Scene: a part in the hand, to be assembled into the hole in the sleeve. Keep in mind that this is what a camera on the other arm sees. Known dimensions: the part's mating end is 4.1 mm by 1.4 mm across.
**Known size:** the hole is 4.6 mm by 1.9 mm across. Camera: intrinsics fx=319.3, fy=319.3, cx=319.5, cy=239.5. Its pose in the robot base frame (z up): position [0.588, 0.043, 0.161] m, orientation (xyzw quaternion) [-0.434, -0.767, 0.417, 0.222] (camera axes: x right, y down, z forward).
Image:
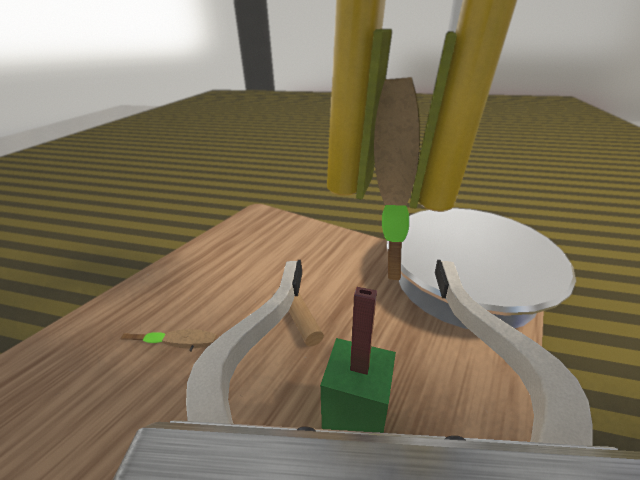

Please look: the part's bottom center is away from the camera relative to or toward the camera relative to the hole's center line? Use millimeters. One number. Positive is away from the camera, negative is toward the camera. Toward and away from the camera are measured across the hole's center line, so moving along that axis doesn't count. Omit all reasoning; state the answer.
-0.4
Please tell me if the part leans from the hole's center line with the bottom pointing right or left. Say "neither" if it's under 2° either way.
Right
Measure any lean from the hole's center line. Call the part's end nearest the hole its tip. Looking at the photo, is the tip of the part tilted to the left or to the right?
To the right.
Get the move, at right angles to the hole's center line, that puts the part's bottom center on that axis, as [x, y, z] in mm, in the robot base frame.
[2.5, -8.6, 0.0]
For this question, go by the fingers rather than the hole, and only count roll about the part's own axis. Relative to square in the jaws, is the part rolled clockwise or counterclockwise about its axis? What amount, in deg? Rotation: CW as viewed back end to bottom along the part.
Unclear from this view: probably between 22° clockwise and 8° counterclockwise. A closer look or another angle would help.
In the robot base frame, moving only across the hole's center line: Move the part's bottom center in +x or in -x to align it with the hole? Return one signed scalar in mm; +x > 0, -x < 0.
2.5
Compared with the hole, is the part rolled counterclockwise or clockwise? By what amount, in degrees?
Unclear from this view: somewhere between 26° clockwise and 4° counterclockwise. I'd look again from closer, or from another side.
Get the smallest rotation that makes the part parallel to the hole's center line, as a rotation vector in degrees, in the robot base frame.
[-5, -1, 0]
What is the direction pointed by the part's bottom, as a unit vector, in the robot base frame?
[-0.02, 0.09, -1.00]
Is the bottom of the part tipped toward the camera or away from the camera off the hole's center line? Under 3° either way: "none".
none
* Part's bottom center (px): [394, 278]
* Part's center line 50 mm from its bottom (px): [397, 119]
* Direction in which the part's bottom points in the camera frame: [0.11, 0.84, 0.53]
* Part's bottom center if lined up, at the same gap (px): [367, 274]
